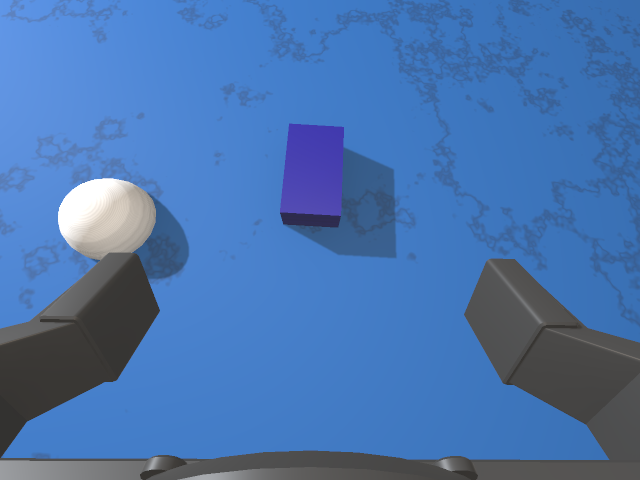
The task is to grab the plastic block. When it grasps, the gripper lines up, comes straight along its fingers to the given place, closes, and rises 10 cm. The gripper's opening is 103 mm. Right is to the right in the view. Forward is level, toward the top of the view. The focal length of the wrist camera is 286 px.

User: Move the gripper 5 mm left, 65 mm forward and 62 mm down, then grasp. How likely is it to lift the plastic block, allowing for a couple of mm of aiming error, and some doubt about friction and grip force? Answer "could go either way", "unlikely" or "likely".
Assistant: could go either way

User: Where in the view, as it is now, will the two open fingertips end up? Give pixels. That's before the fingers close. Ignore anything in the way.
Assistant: [218, 188] and [392, 192]

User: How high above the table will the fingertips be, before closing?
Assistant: 26 mm

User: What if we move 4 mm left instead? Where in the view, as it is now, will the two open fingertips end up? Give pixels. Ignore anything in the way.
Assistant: [140, 283] and [462, 287]

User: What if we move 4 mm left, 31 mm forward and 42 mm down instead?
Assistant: [200, 234] and [410, 237]

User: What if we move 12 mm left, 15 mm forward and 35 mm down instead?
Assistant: [170, 263] and [400, 266]

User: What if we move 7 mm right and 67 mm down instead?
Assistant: [231, 303] and [420, 305]

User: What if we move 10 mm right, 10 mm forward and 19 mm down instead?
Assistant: [206, 265] and [468, 269]

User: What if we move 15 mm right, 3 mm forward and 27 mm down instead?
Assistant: [224, 286] and [473, 290]
